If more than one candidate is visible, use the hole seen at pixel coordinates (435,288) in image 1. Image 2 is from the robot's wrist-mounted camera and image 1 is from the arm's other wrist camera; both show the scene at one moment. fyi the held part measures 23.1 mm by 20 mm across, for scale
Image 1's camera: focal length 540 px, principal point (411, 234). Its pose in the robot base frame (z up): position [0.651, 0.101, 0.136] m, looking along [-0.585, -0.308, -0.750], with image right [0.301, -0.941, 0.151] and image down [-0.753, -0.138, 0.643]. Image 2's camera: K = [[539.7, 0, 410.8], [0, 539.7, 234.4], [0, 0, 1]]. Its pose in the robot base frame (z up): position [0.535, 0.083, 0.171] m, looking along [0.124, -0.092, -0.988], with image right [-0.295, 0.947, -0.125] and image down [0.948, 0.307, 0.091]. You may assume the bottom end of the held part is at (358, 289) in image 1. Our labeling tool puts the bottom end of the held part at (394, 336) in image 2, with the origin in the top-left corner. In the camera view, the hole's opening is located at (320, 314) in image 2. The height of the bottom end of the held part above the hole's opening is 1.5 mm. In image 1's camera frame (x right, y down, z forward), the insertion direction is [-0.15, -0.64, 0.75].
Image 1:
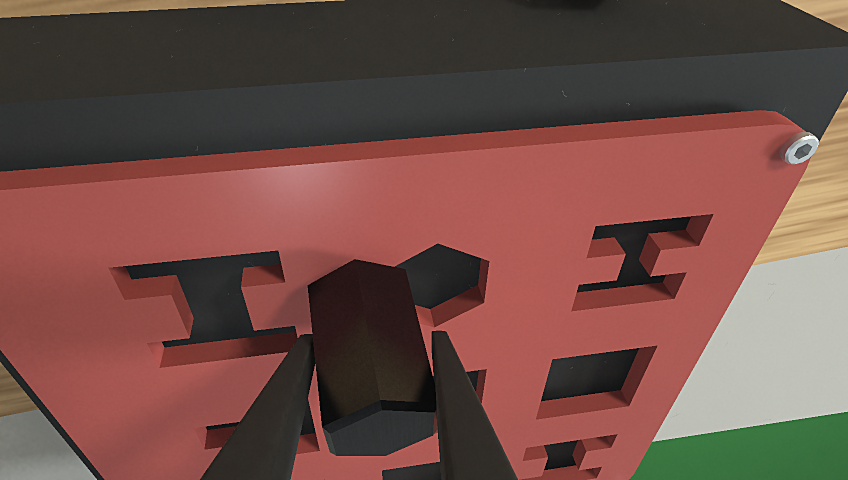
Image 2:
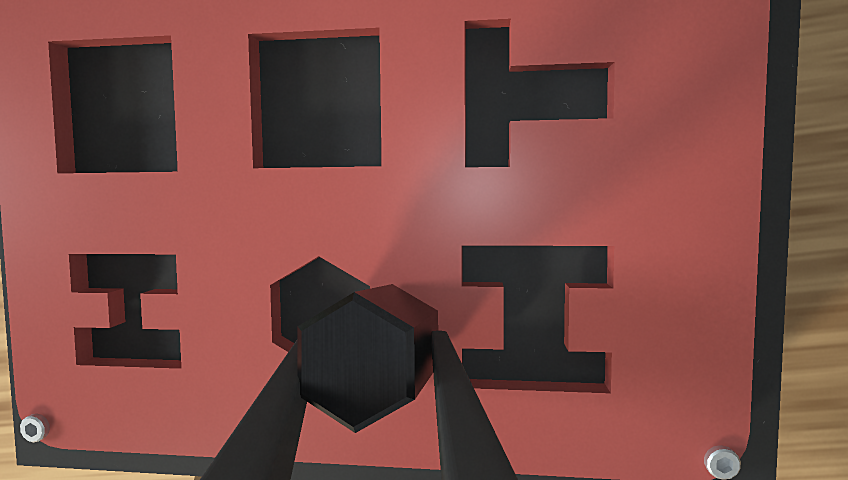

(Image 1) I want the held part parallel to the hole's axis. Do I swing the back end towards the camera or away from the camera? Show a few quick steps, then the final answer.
Leading end at (358, 289)
30 mm back along its center line: (382, 425)
If it were straight, that would be at (372, 415)
The difference has a component of 13.0 px away from the camera
At about 3.11 px/mm, that's 13.0 / 3.11 = 4.2 mm
Its back end leans asin(4.2 / 30) = 8° that way, so its leading end points towards the camera
=> towards
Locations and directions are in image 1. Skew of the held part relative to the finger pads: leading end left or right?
left
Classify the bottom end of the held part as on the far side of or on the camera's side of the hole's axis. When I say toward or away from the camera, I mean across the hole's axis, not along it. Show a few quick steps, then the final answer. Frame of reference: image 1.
Image 1: leading end at (358, 289), hole at (435, 288)
Image 2: leading end at (394, 336), hole at (320, 314)
Let g be the gap along the axis, d the offset away from image 1's camera, and s the offset to the right in image 1
s ≈ -16.6 mm
In image 1 it looks -3.9 mm out along the axis: 0.74 g + 0.67 d + 0.06 s = -3.9
In image 2 it looks 13.9 mm across the axis (down is positive): -0.84 d - 0.54 s = 13.9
Solving: g = 1.4 mm, d = -5.9 mm
=> camera's side
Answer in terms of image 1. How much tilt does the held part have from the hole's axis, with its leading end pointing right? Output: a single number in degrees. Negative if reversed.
-2
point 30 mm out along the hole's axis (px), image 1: (466, 407)
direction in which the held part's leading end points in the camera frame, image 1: [-0.21, -0.73, 0.65]
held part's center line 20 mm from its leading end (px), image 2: (371, 351)
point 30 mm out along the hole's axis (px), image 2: (269, 356)
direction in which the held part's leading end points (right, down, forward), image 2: [0.18, 0.04, 0.98]
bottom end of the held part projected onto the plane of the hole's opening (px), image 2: (395, 334)
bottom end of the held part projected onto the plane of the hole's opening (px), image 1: (357, 284)
